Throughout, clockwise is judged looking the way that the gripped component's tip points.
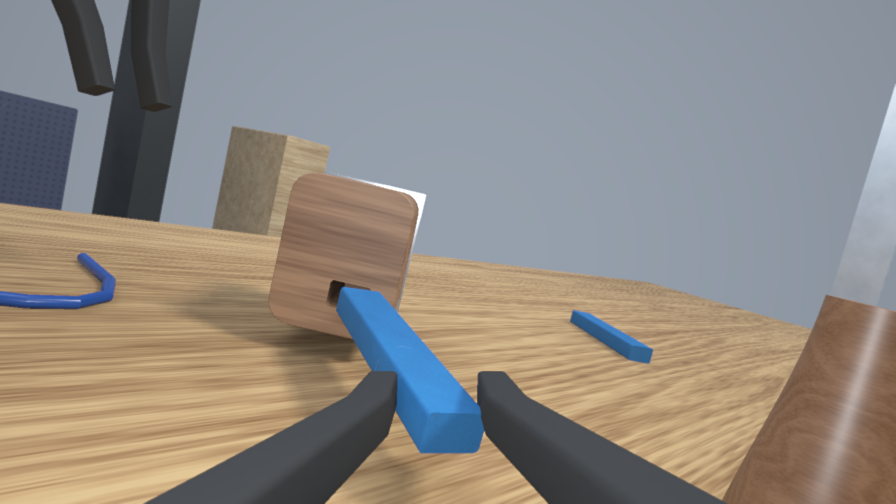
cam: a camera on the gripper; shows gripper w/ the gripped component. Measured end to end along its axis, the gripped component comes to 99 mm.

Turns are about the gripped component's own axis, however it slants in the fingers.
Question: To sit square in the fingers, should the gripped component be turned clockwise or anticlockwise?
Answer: anticlockwise
